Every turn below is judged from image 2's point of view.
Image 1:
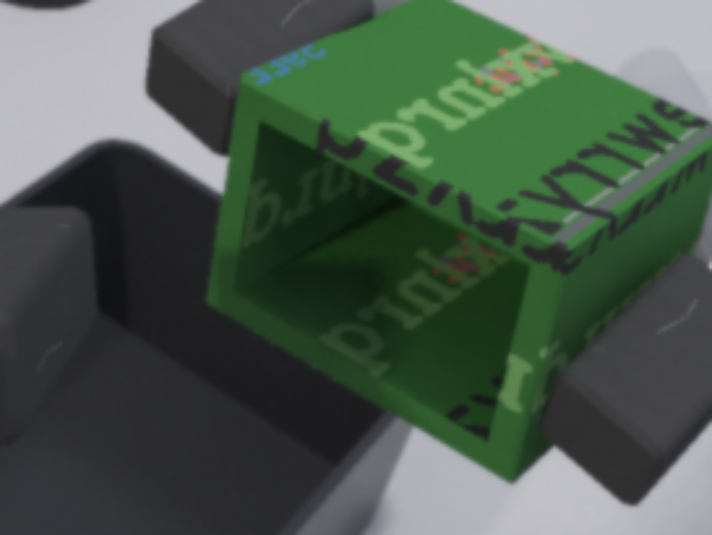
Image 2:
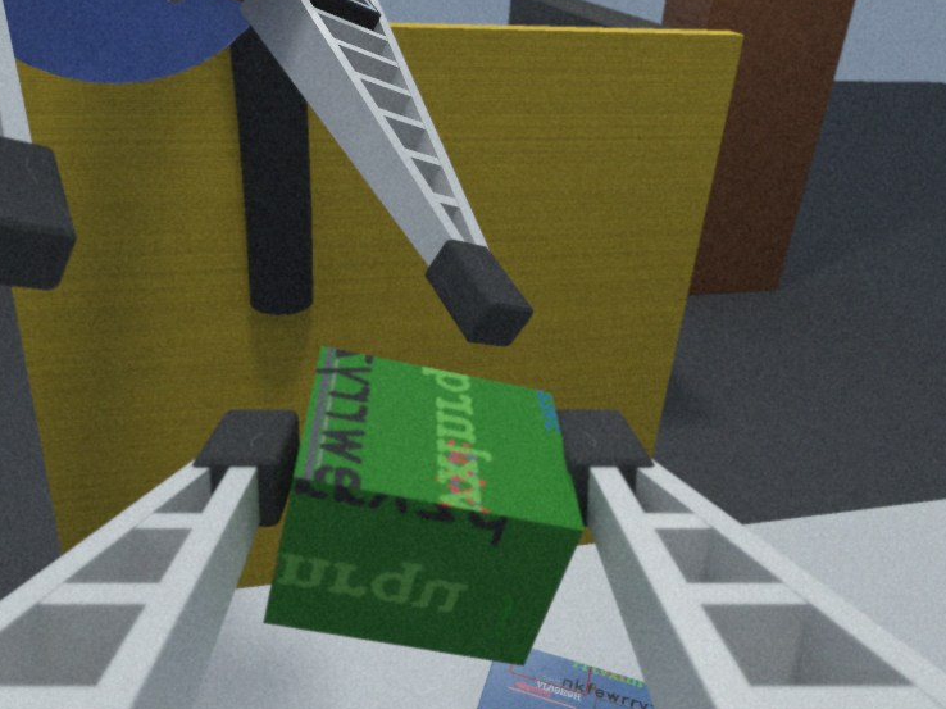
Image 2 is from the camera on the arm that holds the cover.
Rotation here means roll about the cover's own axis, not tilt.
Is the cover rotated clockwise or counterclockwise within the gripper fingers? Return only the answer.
clockwise
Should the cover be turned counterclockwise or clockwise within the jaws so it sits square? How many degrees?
counterclockwise, 14°
